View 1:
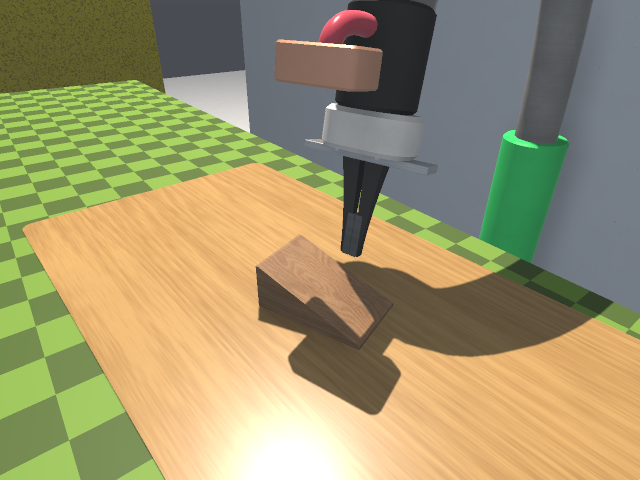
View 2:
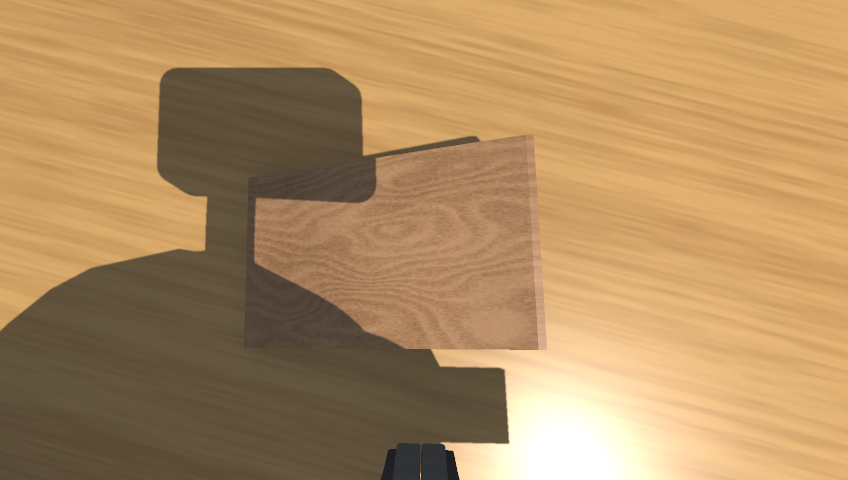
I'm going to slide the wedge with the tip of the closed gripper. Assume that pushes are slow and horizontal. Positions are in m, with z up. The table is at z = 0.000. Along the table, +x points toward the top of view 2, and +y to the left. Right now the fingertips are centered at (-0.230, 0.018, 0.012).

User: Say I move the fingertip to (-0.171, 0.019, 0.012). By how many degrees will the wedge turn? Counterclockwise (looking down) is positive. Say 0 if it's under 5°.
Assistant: 0

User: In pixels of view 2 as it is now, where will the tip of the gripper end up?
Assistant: (418, 244)

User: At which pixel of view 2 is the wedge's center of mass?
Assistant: (418, 252)

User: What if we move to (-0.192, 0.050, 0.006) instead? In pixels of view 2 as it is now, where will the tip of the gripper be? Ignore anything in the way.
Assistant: (317, 317)

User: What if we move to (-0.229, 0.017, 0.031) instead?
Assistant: (424, 476)
